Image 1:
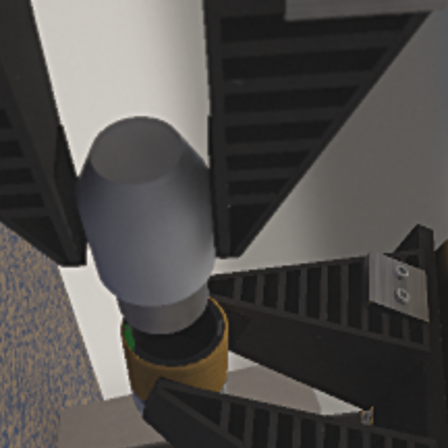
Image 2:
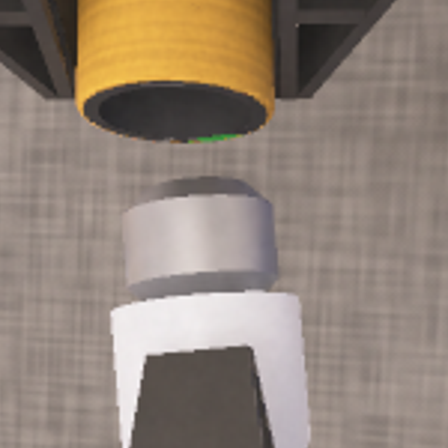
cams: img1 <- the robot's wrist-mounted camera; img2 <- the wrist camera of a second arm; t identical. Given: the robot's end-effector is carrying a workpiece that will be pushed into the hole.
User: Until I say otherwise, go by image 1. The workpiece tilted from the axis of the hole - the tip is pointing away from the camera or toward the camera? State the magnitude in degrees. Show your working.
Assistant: If it were straight, the workpiece would be seen about 43° from end-on
It's seen about 39° from end-on
Its back end leans 43 - 39 = 4° toward the camera, so its tip points away from the camera
Answer: Away, 4°
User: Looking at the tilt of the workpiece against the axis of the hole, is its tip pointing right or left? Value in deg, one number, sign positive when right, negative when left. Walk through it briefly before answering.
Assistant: Tip at (164, 305)
30 mm back along its center line: (143, 189)
If it were straight, that would be at (151, 178)
The difference has a component of 8.6 px left
At about 6.03 px/mm, that's 8.6 / 6.03 = 1.4 mm
Its back end leans asin(1.4 / 30) = 3° that way, so its tip points right
Answer: 3
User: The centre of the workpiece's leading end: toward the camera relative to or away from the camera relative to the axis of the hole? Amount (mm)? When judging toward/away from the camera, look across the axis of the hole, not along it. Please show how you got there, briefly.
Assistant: Image 1: tip at (164, 305), hole at (173, 326)
Image 2: tip at (195, 190), hole at (176, 114)
Let g be the gap along the axis, d the offset away from image 1's camera, and s the offset to the right in image 1
s ≈ -1.6 mm
In image 1 it looks 4.4 mm out along the axis: 0.66 g + 0.75 d + 0.01 s = 4.4
In image 2 it looks 8.7 mm out along the axis: 0.95 g + 0.1 d - 0.3 s = 8.7
Solving: g = 8.9 mm, d = -1.9 mm
Answer: Toward, 1.9 mm
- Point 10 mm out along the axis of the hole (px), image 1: (170, 293)
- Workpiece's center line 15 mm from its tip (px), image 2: (206, 314)
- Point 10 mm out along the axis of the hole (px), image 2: (175, 197)
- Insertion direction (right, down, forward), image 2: [0.00, -1.00, 0.04]
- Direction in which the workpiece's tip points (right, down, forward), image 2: [-0.08, -1.00, 0.01]
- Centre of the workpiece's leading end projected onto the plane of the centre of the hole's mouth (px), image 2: (196, 117)
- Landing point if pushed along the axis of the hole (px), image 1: (167, 334)
